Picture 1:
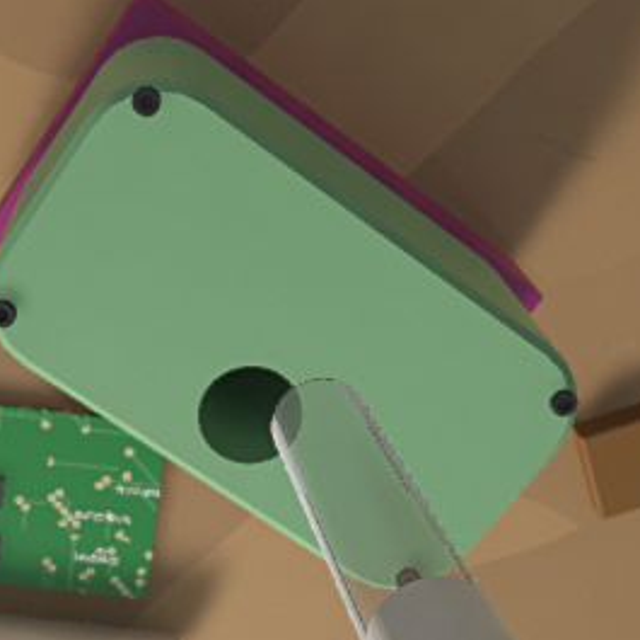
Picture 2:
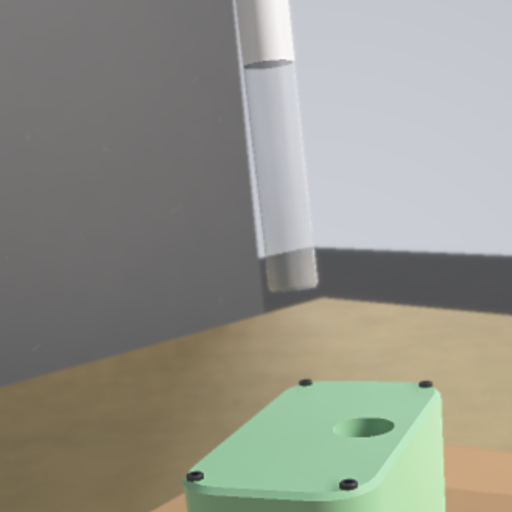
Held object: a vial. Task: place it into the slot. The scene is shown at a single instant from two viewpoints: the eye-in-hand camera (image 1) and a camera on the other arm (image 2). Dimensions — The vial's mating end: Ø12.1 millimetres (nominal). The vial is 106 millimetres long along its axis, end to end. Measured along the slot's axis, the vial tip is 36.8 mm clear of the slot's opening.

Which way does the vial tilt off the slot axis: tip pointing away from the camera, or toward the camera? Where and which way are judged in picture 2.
Toward
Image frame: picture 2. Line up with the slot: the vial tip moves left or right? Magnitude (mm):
Right, 14.9 mm
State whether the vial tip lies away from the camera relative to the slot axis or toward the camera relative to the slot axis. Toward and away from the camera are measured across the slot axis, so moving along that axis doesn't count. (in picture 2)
Away
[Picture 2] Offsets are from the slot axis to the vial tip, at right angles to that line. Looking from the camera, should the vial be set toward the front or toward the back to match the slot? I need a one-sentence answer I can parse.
It should be set toward the front.
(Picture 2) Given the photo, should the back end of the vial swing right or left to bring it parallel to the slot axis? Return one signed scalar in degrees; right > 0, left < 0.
1
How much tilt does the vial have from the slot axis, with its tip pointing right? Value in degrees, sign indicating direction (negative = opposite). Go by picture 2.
1
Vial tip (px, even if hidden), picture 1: (318, 420)
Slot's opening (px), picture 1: (250, 415)
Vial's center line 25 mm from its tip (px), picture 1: (363, 506)
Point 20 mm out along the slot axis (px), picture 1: (258, 468)
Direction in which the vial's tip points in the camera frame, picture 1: [-0.10, -0.42, 0.90]
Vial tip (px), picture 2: (293, 288)
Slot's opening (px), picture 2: (363, 427)
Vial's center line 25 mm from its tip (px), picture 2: (282, 185)
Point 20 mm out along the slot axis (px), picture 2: (358, 351)
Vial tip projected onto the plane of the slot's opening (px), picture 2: (306, 429)
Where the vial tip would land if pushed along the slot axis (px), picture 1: (293, 328)
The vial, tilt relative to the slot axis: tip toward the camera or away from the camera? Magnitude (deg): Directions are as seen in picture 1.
Toward, 1°
